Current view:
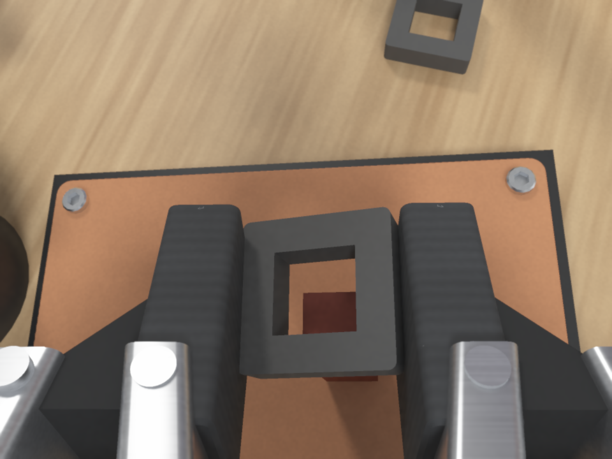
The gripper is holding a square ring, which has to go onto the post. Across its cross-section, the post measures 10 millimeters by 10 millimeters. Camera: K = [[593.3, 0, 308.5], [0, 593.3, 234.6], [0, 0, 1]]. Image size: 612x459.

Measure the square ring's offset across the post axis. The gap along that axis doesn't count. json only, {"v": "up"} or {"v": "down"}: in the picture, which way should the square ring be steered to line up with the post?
{"v": "down"}

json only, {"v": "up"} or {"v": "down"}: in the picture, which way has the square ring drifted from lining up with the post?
{"v": "up"}

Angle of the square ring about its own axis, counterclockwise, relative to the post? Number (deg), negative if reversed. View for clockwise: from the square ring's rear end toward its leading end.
0

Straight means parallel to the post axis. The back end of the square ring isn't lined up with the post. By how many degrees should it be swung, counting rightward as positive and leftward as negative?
+11°

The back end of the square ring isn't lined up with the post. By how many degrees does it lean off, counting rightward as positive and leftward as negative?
-11°

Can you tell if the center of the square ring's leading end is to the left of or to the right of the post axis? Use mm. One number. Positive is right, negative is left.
-0.9

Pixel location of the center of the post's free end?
(337, 326)

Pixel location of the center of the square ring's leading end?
(327, 300)

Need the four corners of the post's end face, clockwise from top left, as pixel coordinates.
(303, 292), (371, 291), (373, 361), (302, 361)

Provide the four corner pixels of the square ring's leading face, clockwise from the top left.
(260, 236), (398, 221), (405, 375), (255, 379)

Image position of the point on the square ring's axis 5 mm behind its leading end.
(315, 291)

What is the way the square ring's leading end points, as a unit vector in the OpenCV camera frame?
[0.32, 0.32, 0.89]

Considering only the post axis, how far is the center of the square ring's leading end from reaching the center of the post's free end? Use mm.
Unclear when looking along the axis: about 4 to 15 mm. A look from the side would help.

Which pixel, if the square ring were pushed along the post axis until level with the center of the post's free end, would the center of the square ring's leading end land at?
(330, 307)

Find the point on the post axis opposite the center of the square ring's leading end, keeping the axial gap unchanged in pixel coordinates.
(333, 319)
